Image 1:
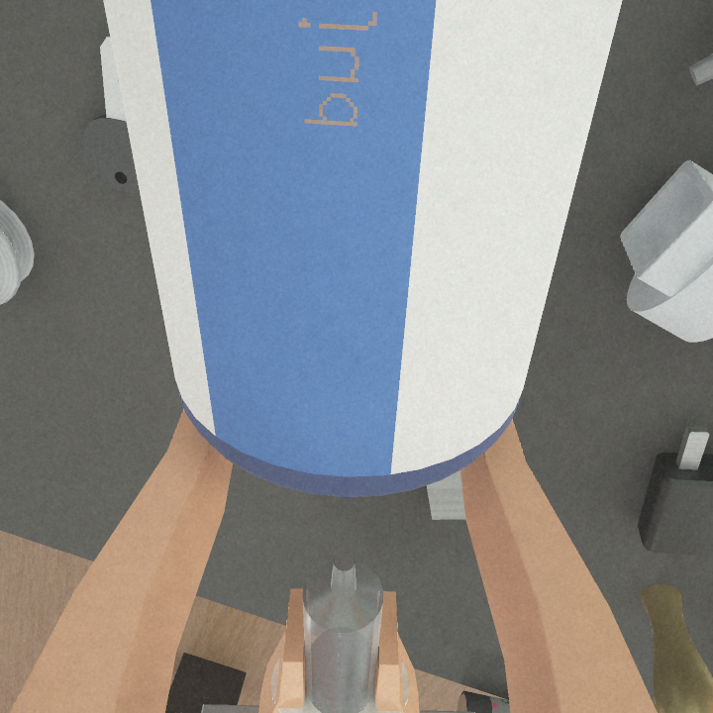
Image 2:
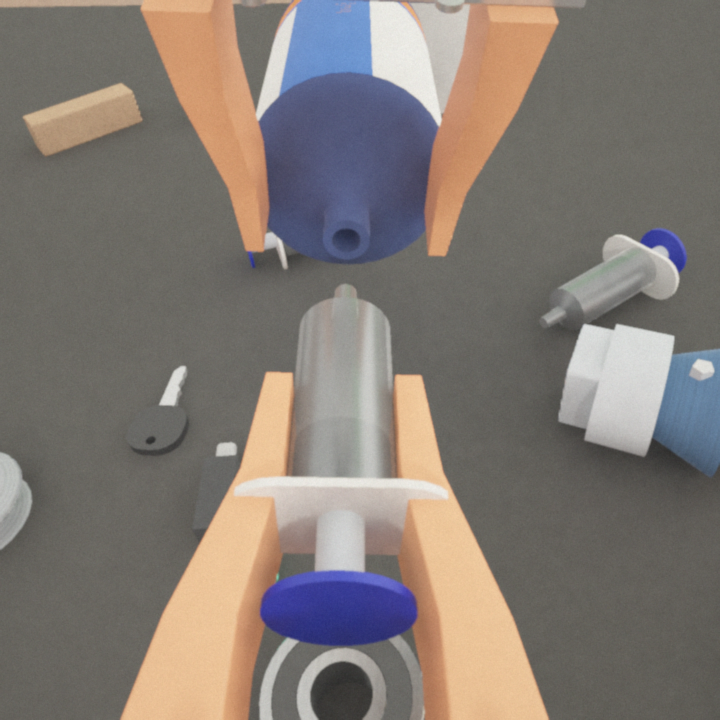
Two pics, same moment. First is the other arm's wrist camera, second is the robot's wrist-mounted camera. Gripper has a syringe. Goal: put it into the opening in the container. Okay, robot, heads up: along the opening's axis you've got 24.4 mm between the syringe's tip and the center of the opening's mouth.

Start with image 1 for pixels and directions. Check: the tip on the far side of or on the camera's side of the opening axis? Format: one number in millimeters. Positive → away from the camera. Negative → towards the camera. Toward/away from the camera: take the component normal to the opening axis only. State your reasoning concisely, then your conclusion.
Image 1: tip at (344, 561), opening at (346, 474)
Image 2: tip at (345, 292), opening at (346, 240)
Let g be the gap along the axis, d the offset away from image 1's camera, and s the offset to the right in image 1
s ≈ 0.1 mm
In image 1 it looks 18.7 mm out along the axis: 0.66 g - 0.75 d = 18.7
In image 2 it looks 11.3 mm out along the axis: 0.57 g + 0.82 d = 11.3
Solving: g = 24.6 mm, d = -3.3 mm
Final answer: -3.3
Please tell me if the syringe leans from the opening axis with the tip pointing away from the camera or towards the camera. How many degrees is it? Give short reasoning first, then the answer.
Tip at (344, 561)
50 mm back along its center line: (340, 671)
If it were straight, that would be at (340, 671)
The difference has a component of 0.0 px away from the camera
At about 3.75 px/mm, that's 0.0 / 3.75 = 0.0 mm
Its back end leans asin(0.0 / 50) = 0° that way
Final answer: 0°
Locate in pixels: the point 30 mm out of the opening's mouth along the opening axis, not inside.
(343, 563)
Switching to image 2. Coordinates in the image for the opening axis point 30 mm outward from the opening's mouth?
(344, 320)
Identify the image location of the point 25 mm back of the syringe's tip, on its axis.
(343, 375)
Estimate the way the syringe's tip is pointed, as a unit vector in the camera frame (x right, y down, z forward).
[0.00, -0.72, 0.70]
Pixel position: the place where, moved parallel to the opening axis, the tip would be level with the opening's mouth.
(347, 229)
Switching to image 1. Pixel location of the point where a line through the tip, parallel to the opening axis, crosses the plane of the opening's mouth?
(346, 487)
